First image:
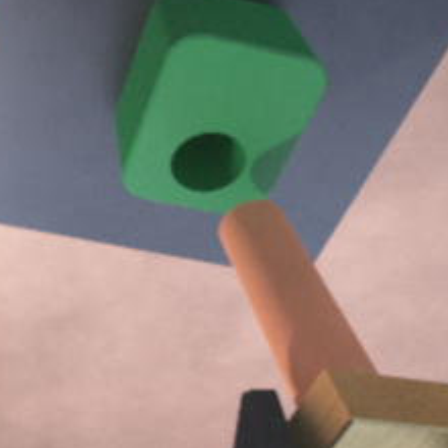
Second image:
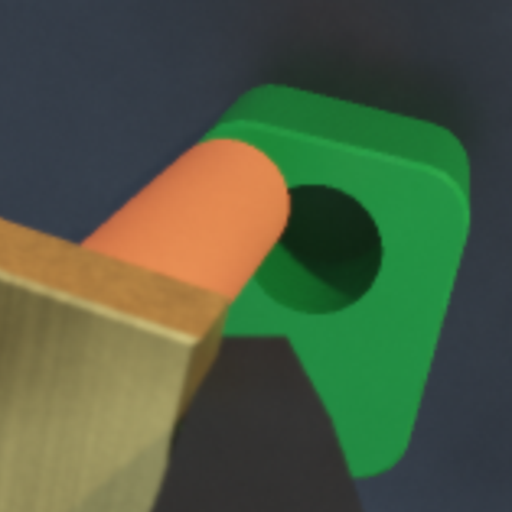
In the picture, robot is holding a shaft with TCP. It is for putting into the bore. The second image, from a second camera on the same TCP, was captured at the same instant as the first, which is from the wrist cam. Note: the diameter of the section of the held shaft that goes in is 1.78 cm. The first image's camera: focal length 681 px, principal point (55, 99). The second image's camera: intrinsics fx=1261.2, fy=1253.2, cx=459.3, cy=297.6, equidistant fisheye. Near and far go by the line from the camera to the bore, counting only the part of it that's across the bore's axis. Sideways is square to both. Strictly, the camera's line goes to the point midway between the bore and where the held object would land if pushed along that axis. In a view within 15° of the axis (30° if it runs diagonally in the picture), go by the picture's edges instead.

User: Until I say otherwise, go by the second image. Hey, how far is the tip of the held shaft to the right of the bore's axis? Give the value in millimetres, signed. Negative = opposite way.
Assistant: -14.5
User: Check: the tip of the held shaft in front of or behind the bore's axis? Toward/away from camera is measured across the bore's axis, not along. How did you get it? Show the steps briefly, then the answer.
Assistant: The second image: tip at (226, 200), bore at (313, 250)
The first image: tip at (251, 225), bore at (208, 163)
Let g be the gap along the axis, d the offset away from the second image's camera, and s the offset to the right in the second image
s ≈ -14.5 mm
In the second image it looks -2.2 mm out along the axis: 0.32 g + 0.94 d + 0.11 s = -2.2
In the first image it looks 19.1 mm out along the axis: 0.63 g - 0.52 d - 0.57 s = 19.1
Solving: g = 13.0 mm, d = -5.1 mm
So: in front
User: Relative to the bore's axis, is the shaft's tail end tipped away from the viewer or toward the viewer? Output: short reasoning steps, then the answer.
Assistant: If it were straight, the shaft would be seen about 19° from end-on
It's seen about 24° from end-on
Its tail end leans 24 - 19 = 5° away from the viewer, so its tip points toward the viewer
So: away
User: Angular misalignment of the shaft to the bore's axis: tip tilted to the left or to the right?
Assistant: right
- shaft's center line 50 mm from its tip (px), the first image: (335, 387)
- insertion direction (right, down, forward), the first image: [0.00, -0.53, 0.85]
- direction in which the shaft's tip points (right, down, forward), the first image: [-0.10, -0.50, 0.86]
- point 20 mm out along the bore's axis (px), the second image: (297, 294)
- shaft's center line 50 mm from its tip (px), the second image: (97, 344)
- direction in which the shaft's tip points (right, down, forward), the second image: [0.10, -0.37, 0.92]
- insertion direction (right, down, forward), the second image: [0.00, -0.34, 0.94]
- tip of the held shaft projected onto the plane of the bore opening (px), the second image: (242, 177)
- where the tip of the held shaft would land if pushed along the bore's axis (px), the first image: (240, 194)
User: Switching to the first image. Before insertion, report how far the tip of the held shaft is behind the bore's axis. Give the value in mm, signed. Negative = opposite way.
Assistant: 14.3
